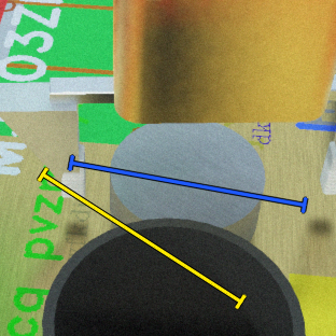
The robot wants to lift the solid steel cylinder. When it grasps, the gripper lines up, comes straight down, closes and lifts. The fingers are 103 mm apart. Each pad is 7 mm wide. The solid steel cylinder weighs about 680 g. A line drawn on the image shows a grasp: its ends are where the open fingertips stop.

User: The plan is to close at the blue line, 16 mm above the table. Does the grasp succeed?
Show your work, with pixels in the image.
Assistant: Open fingertips: [71, 162] and [304, 205]
Way in: clear.
The fingers overlap it by 9 mm from their tips.
Width at the pads: 65 mm
Once gripped, the pads press on it head-on.
Weight: about 680 g
Center of mass: [185, 190], 1 mm horizontally from the middle of where it's gripped
The pads can hold that.
Answer: Yes.
